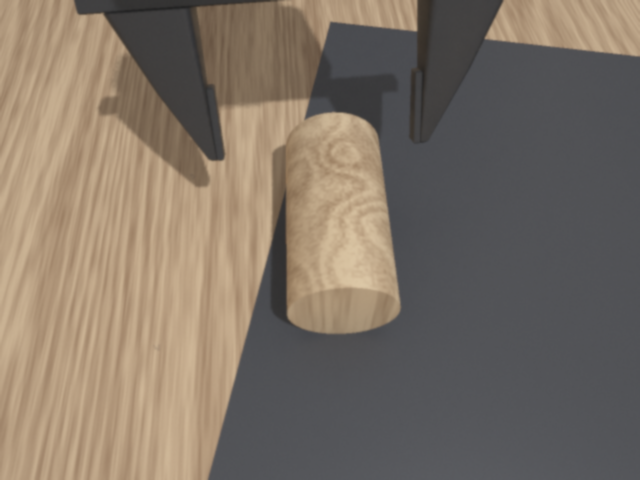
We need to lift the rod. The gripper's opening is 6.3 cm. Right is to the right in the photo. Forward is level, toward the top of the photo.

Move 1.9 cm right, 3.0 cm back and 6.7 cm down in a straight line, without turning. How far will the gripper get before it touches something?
About 4.4 cm
